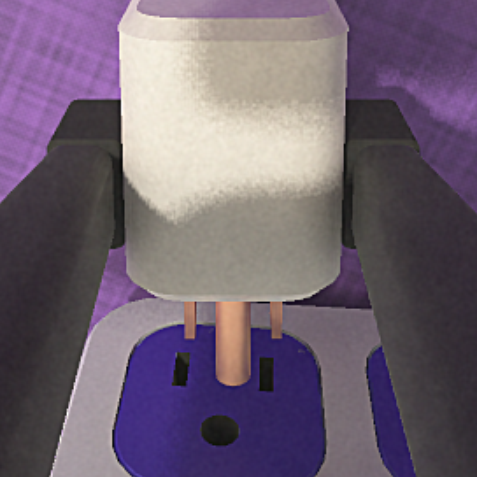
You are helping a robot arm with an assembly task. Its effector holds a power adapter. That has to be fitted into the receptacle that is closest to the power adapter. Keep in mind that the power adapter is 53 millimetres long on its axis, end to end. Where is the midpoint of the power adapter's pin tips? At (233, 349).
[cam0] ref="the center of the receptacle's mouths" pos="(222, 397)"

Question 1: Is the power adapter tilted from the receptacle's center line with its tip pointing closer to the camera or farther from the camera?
closer
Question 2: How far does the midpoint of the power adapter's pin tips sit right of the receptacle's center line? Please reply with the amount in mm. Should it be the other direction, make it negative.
+1.3
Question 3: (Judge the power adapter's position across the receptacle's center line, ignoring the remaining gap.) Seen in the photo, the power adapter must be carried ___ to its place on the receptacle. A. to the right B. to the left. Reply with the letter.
B
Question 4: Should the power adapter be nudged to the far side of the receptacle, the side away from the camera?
No
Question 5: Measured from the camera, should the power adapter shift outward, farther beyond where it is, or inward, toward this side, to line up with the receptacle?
Inward
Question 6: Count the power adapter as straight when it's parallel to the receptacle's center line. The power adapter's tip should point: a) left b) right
a
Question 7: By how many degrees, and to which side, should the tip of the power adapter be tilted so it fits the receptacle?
2° to the left
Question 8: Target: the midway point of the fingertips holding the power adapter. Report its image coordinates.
(233, 147)
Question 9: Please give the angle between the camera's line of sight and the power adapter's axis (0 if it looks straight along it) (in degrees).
54°
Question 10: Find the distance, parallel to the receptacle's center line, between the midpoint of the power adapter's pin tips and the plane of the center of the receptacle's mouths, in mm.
6.0 mm
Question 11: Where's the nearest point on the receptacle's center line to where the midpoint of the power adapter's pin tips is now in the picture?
(223, 363)
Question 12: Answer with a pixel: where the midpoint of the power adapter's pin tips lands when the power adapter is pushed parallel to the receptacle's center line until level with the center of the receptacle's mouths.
(231, 383)
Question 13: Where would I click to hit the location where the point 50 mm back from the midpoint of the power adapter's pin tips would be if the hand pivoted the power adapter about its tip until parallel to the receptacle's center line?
(248, 23)
